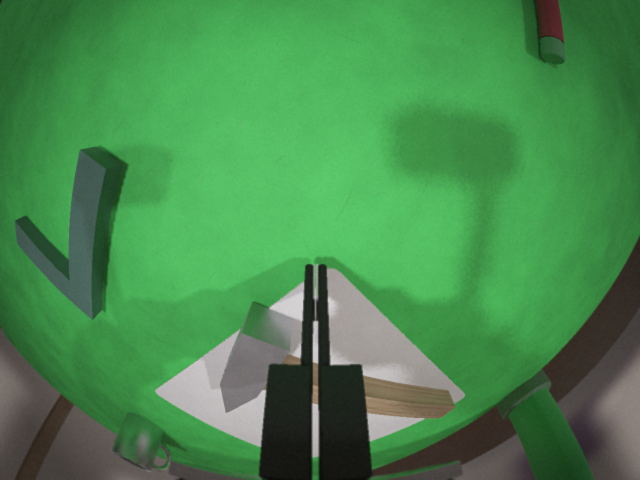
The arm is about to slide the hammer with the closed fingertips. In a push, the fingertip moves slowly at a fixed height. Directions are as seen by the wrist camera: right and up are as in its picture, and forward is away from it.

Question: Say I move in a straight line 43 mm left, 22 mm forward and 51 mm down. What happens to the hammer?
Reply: It slides, and turns counterclockwise by about 15° (seen from above).

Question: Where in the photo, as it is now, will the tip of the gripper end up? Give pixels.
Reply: (252, 345)

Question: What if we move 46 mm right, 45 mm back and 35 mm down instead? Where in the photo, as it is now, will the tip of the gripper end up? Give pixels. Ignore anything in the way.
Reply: (427, 374)

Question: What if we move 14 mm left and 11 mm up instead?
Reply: (289, 257)

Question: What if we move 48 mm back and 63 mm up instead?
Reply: (313, 117)

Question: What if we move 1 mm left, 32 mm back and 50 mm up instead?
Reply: (312, 165)

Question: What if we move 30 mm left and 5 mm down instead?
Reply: (260, 285)
